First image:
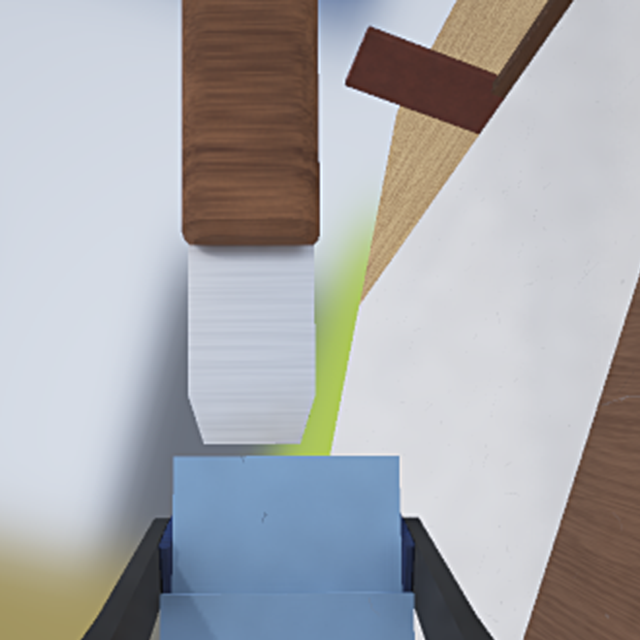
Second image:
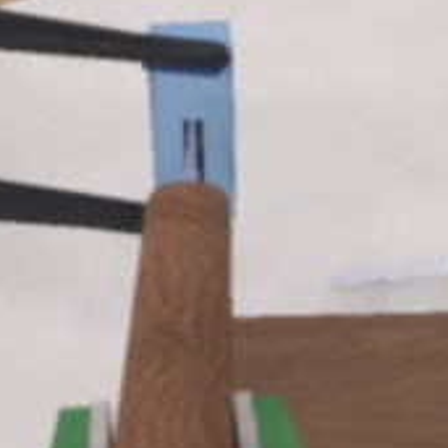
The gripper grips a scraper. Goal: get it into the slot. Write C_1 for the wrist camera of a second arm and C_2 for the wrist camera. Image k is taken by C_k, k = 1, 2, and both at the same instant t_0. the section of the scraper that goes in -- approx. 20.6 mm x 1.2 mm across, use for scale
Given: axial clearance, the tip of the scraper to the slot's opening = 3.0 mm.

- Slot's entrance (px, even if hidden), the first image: (286, 461)
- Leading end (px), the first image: (252, 443)
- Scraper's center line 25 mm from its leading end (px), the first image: (251, 292)
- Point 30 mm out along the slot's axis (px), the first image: (285, 282)
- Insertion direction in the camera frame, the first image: [0.00, 0.99, -0.11]
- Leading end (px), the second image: (195, 154)
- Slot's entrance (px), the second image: (194, 173)
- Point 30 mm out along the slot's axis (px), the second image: (197, 247)
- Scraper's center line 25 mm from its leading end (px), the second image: (191, 214)
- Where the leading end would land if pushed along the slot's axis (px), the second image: (194, 148)
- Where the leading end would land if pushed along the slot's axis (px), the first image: (252, 462)
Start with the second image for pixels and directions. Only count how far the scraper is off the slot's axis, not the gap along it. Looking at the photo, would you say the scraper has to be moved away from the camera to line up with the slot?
Yes
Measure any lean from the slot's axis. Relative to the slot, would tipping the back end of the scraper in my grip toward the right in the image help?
Yes
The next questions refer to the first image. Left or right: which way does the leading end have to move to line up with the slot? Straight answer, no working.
Right
